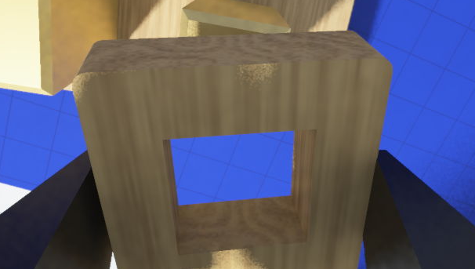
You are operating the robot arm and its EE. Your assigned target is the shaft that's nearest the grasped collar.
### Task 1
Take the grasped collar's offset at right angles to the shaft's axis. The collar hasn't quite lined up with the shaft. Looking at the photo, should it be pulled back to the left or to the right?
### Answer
It should be pulled back to the left.

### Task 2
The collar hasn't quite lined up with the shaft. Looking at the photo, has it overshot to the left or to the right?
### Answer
It has overshot to the right.

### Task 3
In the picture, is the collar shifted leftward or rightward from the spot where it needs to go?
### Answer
It's shifted rightward.

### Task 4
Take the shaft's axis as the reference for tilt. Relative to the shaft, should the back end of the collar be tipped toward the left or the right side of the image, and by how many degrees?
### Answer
Toward the left side, 7 degrees

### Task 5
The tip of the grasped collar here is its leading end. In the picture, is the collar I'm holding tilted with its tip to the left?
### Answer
Yes

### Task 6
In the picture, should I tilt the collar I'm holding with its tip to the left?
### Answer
No

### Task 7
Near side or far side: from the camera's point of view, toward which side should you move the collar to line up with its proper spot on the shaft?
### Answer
Near side

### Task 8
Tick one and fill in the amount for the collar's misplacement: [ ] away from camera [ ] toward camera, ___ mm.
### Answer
Away from camera, 12.7 mm

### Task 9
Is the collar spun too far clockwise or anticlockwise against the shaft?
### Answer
anticlockwise

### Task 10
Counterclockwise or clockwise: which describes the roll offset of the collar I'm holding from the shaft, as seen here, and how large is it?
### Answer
Counterclockwise, 11°.

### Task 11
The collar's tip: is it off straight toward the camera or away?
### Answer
Toward, by 8°.

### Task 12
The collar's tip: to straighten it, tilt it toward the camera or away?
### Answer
Away, by 8°.

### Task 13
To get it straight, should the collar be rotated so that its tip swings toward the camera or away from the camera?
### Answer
Away from the camera
